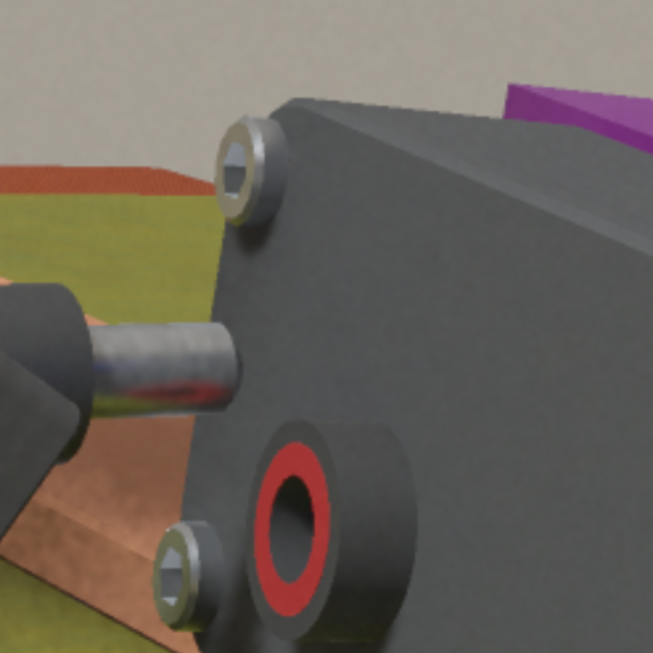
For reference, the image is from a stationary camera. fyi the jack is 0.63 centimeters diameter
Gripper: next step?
Tilt the held connector's rear end 5.2° toward the top of the picture and 2.6° to the far side, pivoting on its tip. Move the held connector 9.2 mm toward the bottom of the picture and 7.6 mm to the near side. Then push it straight in.
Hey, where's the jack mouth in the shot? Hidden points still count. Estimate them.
(291, 529)
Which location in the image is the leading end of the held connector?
(228, 367)
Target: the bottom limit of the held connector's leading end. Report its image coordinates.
(228, 400)
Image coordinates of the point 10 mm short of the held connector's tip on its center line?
(72, 373)
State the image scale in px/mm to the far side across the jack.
7.4
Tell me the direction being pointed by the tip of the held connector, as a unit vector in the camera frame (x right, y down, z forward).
[0.82, -0.01, 0.57]
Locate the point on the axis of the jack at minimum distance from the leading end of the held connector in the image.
(272, 528)
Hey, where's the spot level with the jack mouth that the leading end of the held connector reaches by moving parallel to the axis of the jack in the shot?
(247, 369)
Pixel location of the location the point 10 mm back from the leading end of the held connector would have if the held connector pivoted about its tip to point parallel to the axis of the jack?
(69, 357)
